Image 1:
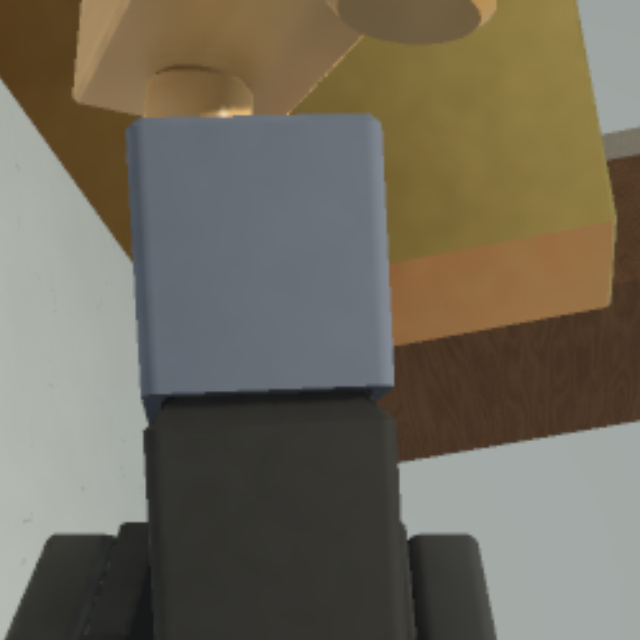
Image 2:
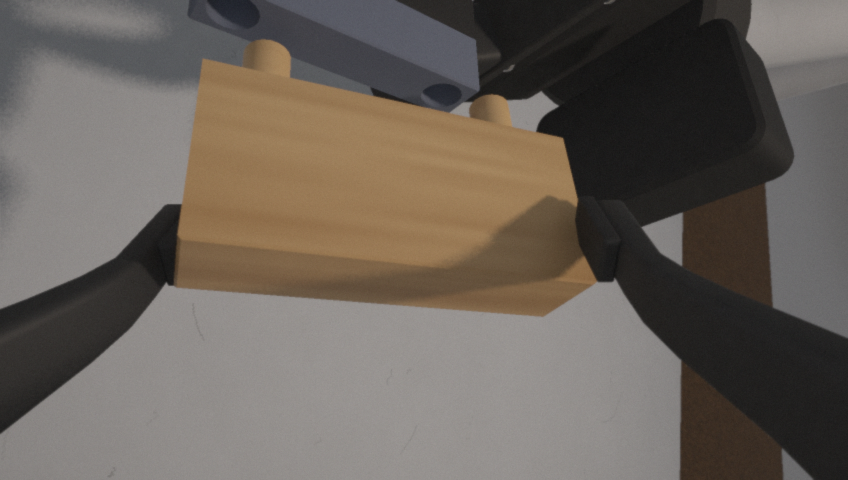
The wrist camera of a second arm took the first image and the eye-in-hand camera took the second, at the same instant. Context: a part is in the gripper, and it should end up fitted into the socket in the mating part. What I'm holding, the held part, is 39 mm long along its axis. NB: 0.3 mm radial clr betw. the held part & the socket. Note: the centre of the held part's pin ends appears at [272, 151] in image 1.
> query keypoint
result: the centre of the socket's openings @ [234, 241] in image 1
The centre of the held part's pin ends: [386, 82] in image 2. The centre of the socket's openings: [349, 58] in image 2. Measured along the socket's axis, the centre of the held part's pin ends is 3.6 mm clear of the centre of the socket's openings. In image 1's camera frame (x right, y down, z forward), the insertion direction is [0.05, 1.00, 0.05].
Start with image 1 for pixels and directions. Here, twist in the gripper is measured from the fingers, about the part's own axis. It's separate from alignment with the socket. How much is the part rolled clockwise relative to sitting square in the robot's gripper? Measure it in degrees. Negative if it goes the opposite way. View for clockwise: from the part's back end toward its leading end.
23
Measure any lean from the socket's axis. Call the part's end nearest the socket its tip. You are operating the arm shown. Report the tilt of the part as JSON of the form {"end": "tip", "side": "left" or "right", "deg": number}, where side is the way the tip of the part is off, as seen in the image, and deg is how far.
{"end": "tip", "side": "left", "deg": 8}
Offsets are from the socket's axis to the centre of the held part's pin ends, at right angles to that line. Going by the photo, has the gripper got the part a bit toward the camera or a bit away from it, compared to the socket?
A bit toward the camera, 6.1 mm.
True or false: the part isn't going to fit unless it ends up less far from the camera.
False
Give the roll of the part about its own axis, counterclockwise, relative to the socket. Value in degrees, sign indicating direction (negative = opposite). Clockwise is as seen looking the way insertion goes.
13
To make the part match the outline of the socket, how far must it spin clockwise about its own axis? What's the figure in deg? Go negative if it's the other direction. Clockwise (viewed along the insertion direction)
13
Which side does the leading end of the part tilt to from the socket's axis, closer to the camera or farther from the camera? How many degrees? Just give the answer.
Closer, 3 degrees
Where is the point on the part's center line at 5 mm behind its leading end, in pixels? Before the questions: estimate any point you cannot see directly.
[279, 62]
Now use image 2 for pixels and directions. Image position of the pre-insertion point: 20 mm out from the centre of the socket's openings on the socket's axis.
[347, 161]
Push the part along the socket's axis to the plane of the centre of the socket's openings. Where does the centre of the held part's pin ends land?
[385, 64]
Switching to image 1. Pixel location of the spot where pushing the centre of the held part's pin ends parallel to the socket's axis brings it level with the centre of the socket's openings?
[275, 217]
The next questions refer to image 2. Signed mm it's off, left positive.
-6.4 mm
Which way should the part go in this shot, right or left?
It should go left.
